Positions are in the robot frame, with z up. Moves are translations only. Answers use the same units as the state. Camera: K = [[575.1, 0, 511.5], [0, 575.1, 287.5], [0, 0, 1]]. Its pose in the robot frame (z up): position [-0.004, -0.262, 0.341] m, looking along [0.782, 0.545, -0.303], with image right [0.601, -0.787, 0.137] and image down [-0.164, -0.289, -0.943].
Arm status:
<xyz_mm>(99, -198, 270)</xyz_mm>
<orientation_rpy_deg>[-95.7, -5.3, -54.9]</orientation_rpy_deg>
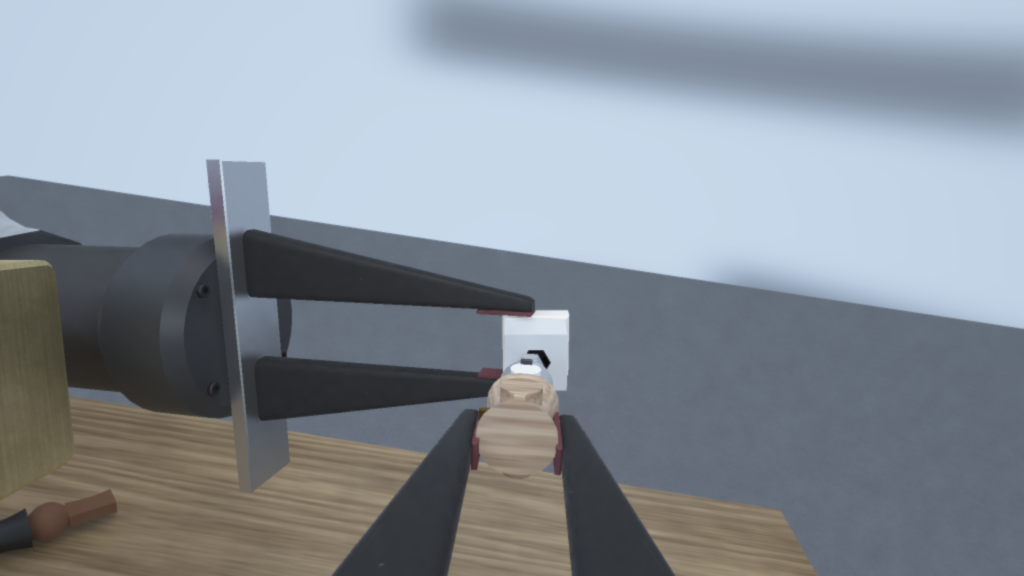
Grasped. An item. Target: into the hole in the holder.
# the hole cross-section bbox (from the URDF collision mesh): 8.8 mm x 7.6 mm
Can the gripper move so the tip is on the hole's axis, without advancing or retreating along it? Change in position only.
(1, -1, 0)
